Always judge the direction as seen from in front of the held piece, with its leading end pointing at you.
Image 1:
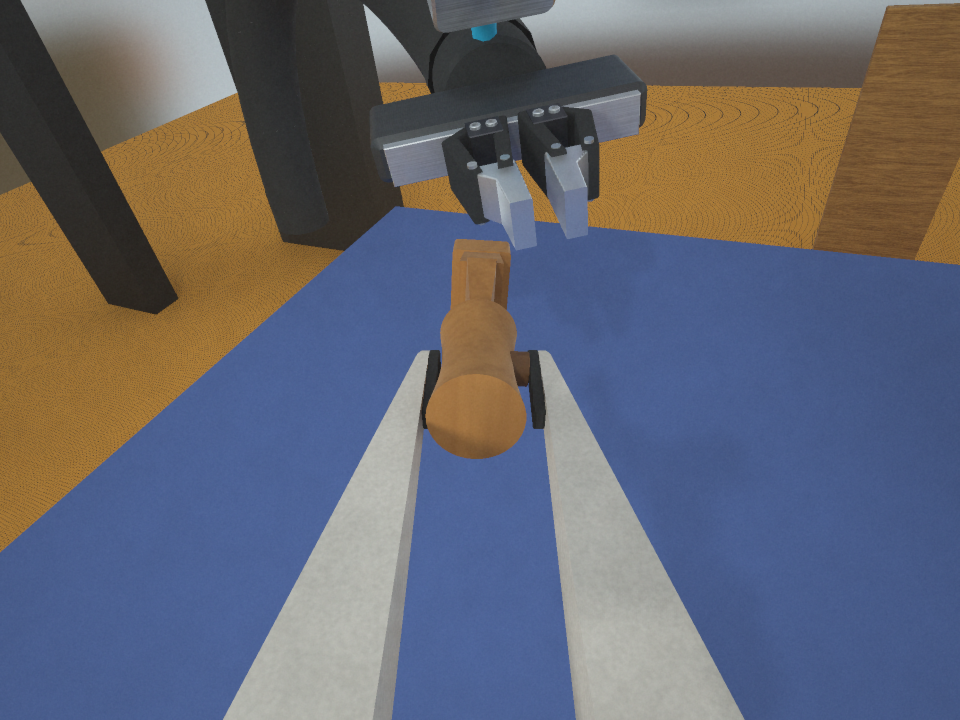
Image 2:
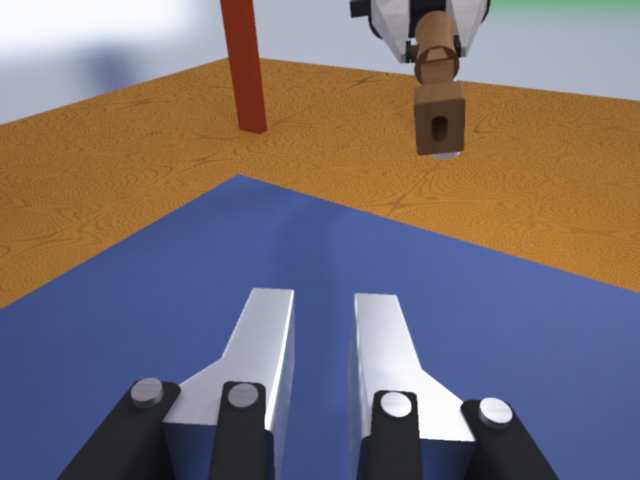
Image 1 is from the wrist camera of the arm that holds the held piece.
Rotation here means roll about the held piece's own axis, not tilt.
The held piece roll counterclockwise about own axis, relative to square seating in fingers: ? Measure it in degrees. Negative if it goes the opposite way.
3

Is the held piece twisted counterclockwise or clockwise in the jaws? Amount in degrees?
Counterclockwise, 3°
